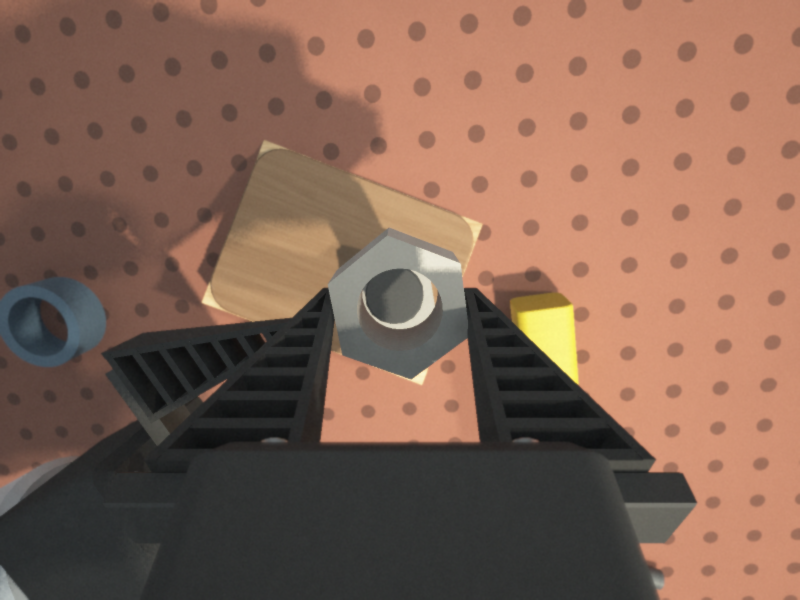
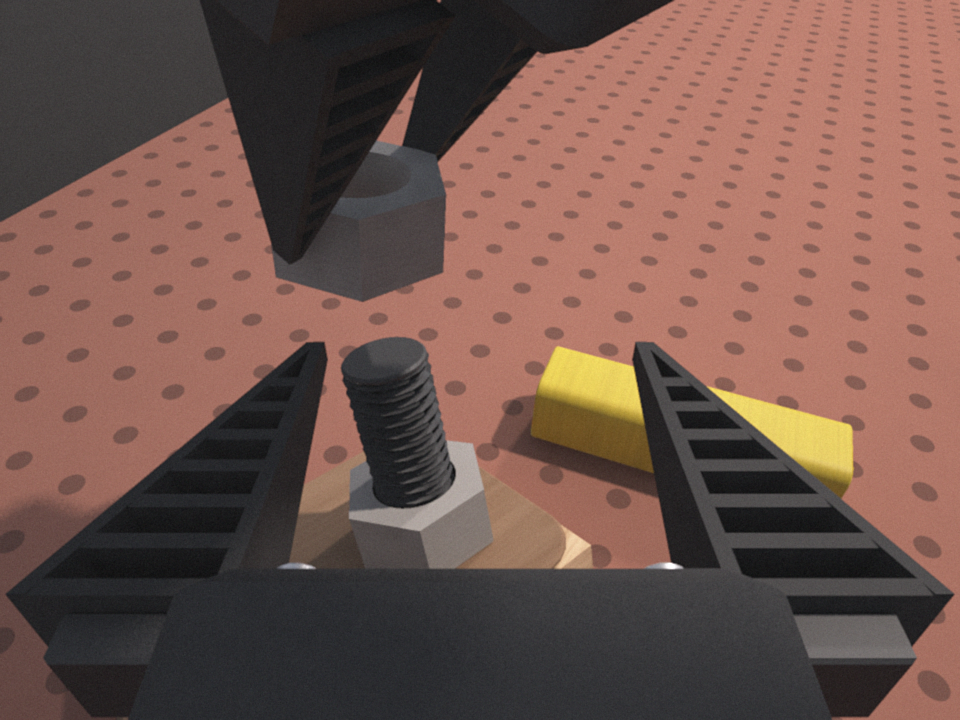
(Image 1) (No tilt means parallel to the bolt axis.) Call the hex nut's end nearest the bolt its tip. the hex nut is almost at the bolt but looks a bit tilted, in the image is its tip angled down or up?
its tip is angled up.
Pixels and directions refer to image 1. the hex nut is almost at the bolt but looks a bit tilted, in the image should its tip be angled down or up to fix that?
its tip should be angled down.
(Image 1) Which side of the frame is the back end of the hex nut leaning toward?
Left
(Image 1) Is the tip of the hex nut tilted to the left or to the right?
The tip is tilted to the right.
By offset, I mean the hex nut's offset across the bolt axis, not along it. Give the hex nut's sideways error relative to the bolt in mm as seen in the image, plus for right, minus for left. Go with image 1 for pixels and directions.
+1.1 mm
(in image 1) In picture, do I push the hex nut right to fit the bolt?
No
